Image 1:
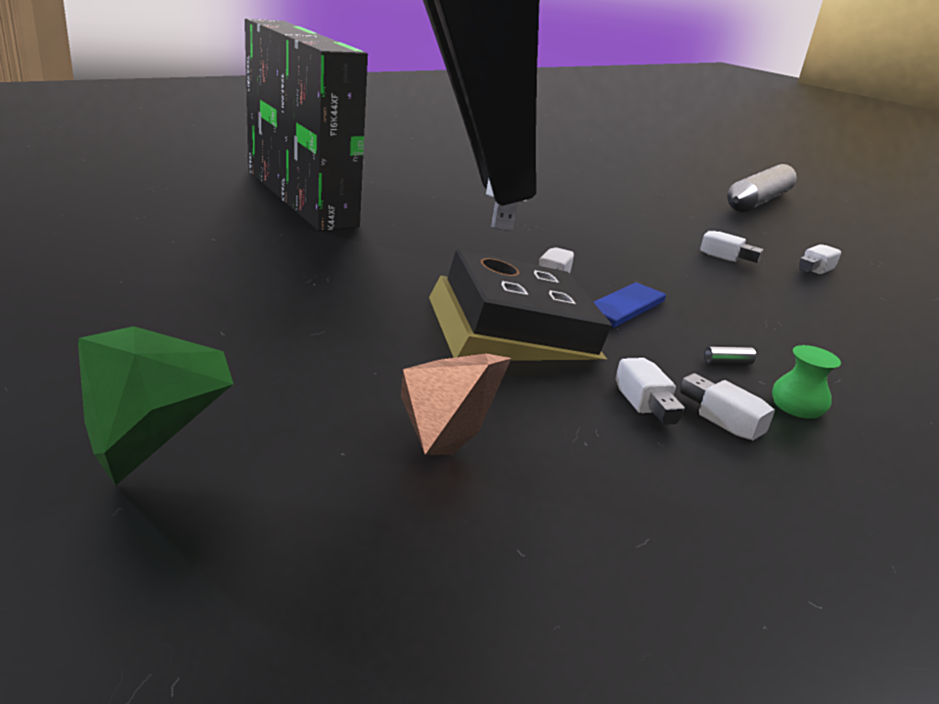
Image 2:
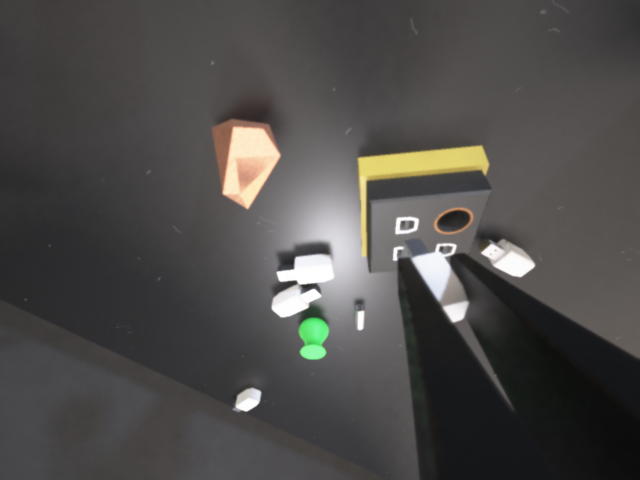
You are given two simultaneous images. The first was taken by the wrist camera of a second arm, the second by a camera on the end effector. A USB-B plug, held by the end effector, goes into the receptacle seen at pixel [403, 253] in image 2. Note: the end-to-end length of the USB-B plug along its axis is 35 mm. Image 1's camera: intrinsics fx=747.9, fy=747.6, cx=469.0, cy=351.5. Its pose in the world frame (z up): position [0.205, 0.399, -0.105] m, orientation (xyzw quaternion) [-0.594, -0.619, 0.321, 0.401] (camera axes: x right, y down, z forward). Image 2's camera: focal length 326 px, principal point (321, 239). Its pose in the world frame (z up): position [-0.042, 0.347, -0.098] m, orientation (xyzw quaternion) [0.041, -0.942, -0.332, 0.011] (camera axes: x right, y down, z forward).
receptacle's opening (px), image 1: (560, 296)
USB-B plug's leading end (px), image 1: (500, 228)
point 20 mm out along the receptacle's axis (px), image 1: (576, 255)
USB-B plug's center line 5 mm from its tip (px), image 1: (502, 216)
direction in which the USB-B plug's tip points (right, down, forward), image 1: [-0.17, 0.95, 0.27]
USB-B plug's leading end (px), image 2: (411, 244)
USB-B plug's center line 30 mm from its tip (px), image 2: (445, 302)
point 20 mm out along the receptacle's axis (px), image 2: (410, 283)
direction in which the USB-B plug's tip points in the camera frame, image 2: [-0.20, -0.67, 0.71]
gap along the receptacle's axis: 25.6 mm
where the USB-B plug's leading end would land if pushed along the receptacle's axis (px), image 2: (400, 203)
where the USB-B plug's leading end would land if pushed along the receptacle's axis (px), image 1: (482, 285)
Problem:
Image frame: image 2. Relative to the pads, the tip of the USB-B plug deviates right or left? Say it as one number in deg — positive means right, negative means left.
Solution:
-12
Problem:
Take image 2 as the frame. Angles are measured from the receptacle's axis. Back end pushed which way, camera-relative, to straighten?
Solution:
Away from the camera.
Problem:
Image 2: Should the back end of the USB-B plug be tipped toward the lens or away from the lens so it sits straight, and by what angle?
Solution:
Away from the lens, 2°
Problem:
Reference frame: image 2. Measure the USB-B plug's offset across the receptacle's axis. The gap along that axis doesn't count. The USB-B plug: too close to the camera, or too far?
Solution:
Too close
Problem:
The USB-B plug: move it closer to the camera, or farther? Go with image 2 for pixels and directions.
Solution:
Farther
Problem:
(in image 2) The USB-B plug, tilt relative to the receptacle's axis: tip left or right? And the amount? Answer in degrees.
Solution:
left, 12°
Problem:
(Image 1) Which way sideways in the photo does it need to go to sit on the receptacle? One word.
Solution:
right
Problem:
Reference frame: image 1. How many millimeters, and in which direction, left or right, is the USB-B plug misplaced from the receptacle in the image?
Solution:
33.7 mm, left
